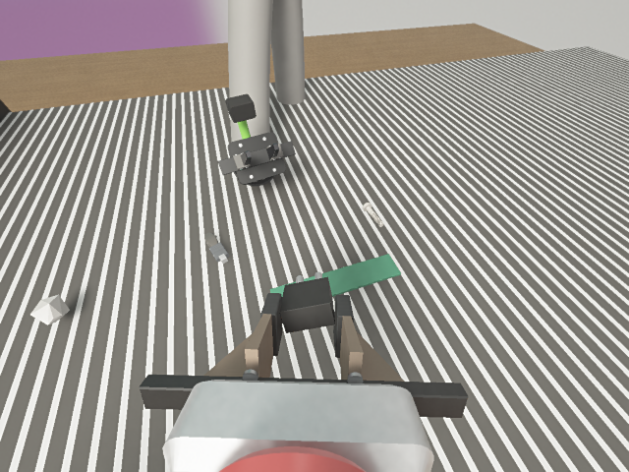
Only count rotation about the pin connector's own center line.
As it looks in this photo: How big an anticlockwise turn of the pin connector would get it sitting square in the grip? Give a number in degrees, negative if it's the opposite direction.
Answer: -13
